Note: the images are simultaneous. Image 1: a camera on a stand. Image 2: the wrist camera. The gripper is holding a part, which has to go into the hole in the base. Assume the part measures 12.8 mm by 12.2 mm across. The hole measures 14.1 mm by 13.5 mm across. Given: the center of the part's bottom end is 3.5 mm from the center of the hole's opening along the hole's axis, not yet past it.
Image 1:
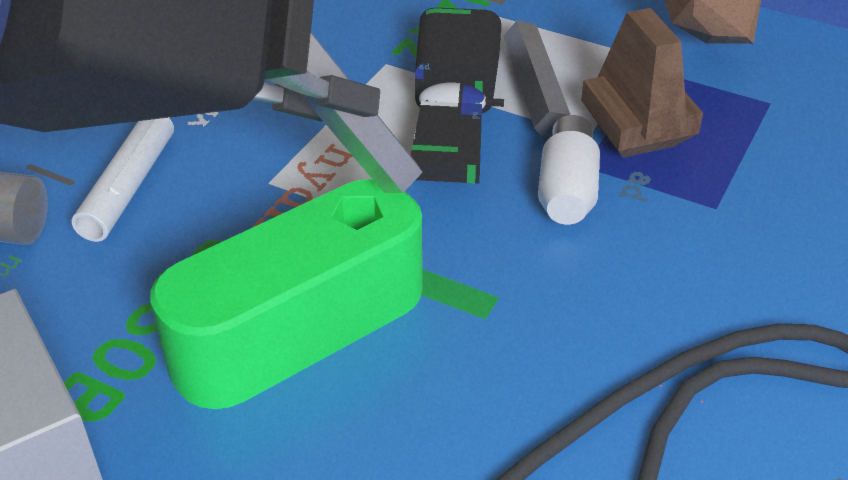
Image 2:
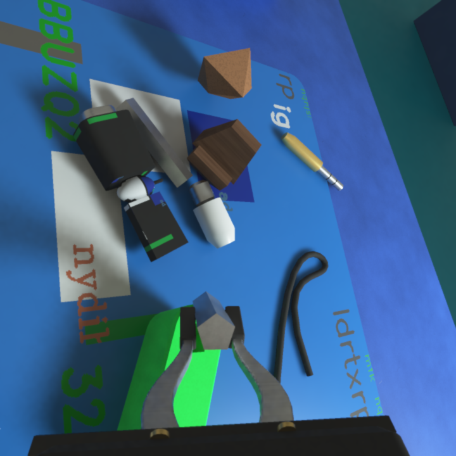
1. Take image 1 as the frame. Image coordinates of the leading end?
[403, 178]
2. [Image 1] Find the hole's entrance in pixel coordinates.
[357, 211]
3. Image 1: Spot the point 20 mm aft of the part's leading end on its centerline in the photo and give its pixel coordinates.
[361, 128]
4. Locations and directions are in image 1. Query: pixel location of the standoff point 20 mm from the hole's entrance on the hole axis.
[354, 153]
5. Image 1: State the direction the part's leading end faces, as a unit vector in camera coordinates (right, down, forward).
[0.54, 0.64, 0.55]
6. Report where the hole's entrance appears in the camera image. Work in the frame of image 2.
[195, 338]
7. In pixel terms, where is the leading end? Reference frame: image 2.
[205, 305]
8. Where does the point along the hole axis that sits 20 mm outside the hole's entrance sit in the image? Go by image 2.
[219, 335]
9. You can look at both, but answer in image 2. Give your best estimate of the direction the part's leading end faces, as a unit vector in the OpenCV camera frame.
[-0.13, 0.03, 0.99]
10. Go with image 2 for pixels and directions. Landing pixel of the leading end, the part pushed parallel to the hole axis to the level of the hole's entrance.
[202, 306]
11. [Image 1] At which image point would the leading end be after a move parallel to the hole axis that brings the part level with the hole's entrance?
[403, 187]
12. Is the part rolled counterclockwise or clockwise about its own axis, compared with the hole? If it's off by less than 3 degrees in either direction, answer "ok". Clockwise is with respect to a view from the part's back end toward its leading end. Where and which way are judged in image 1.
ok
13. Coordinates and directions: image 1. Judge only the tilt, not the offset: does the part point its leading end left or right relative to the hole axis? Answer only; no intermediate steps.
right
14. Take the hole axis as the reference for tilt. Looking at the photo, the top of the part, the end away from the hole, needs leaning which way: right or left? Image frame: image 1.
right
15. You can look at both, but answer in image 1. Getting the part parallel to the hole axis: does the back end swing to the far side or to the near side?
near side
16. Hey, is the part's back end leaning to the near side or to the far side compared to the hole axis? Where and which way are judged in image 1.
far side
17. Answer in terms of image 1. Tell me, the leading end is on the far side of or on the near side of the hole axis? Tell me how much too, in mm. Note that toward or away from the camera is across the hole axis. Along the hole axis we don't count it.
9.1 mm to the far side
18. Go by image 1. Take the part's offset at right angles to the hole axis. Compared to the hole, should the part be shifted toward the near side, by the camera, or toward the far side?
Toward the near side, 9.1 mm.
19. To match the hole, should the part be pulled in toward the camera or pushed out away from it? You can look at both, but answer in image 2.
Pulled in
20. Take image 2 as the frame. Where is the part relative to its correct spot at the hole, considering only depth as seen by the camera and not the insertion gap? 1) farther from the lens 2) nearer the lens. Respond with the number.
1
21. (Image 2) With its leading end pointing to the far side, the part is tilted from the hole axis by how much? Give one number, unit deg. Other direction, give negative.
+31
